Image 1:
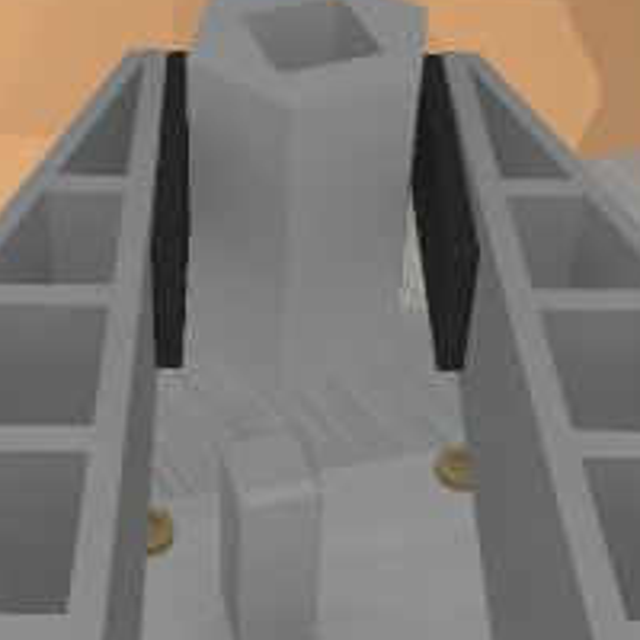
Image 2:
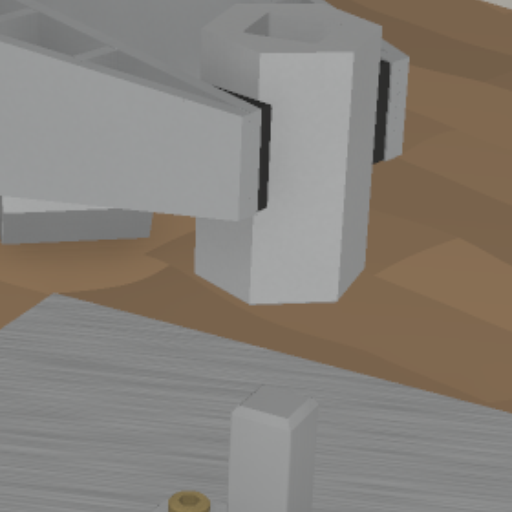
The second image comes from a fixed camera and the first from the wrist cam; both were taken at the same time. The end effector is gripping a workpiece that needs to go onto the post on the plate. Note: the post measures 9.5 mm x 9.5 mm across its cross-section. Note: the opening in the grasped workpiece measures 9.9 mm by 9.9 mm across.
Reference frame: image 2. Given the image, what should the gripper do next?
Twist the workpiece 6.0° clockwise, as seen from its upper end. Move the workpiece 3 mm to the far side. Then guide it straight on.
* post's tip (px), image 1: (271, 459)
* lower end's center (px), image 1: (298, 310)
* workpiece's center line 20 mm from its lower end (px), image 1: (305, 155)
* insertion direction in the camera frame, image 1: [0.00, 0.81, 0.59]
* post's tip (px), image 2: (275, 401)
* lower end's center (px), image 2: (280, 272)
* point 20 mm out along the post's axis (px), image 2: (282, 270)
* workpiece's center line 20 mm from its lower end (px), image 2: (287, 129)
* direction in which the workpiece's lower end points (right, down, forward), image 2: [-0.04, 0.88, 0.47]
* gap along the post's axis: 21 mm
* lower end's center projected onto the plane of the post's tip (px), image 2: (272, 411)
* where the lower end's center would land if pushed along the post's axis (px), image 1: (293, 448)
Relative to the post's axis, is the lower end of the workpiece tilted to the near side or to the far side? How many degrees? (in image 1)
0.0°
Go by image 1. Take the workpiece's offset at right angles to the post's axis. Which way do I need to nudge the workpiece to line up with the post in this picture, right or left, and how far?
Left, 2 mm
